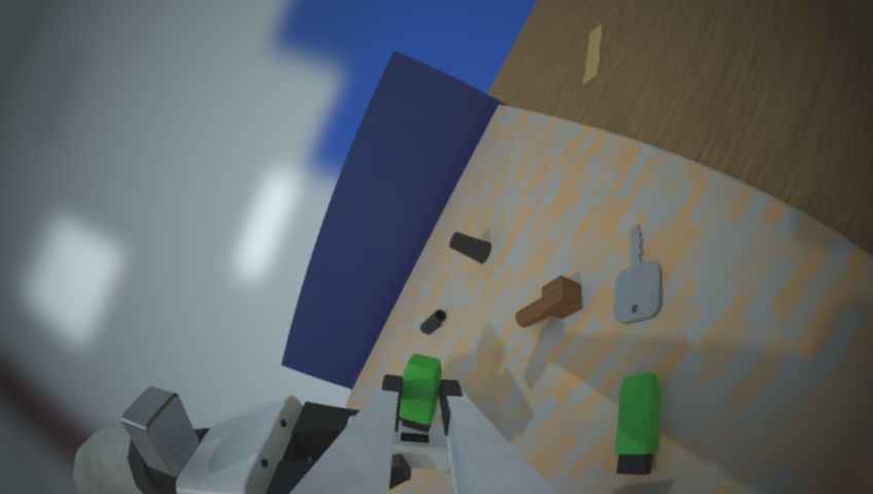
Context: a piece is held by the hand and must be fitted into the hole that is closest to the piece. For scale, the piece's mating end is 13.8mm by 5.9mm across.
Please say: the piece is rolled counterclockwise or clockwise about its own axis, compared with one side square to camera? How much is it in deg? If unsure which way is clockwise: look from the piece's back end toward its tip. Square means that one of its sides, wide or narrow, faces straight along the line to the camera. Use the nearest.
clockwise, 12 degrees
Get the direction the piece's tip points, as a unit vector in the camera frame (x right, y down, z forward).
[-0.12, 0.96, 0.27]
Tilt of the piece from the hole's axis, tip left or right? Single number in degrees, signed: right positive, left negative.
0
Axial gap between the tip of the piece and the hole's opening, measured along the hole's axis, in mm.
6.1 mm
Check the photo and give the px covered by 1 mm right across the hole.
2.0
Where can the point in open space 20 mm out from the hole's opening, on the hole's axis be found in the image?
(418, 409)
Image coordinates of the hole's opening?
(414, 437)
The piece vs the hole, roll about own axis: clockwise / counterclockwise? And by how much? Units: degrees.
clockwise, 16 degrees
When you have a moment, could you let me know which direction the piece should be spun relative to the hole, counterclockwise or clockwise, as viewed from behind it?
Counterclockwise
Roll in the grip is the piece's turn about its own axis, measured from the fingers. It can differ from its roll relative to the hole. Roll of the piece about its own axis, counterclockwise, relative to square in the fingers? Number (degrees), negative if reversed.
-16
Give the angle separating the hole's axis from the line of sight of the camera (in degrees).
43 degrees
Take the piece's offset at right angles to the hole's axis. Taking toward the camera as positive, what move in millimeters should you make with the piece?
2.7 mm
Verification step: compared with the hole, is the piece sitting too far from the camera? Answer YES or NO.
YES
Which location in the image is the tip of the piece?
(416, 425)
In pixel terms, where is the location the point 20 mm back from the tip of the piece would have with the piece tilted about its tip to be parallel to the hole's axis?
(419, 396)
